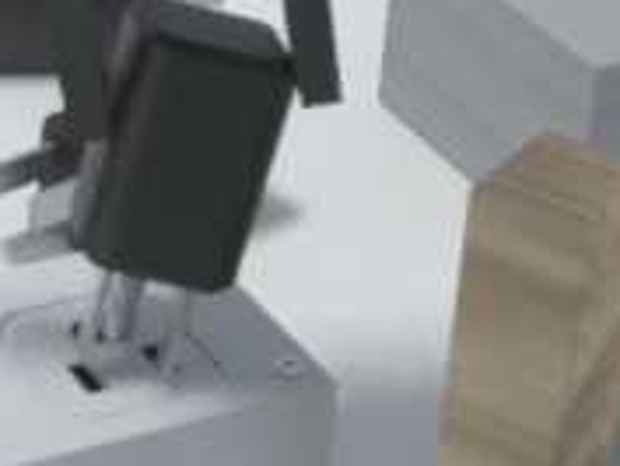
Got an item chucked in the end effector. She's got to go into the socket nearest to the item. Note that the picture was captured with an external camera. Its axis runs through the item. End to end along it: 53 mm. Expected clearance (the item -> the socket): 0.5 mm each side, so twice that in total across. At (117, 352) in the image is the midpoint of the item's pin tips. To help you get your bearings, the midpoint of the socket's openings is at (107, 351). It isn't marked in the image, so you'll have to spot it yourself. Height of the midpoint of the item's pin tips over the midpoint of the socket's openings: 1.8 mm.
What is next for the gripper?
Swing the item's upper end 13° left and 12° toward the camera, pivoting on its tip. Turn it 23° counterclockwise, as seen from its upper end. Move the item 2 mm left and 3 mm away from the camera. Then slide it straight in.
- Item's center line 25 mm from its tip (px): (163, 203)
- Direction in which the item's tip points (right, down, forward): [-0.25, 0.93, 0.25]
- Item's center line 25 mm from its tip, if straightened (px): (125, 211)
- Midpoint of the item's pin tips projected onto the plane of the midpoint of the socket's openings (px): (117, 361)
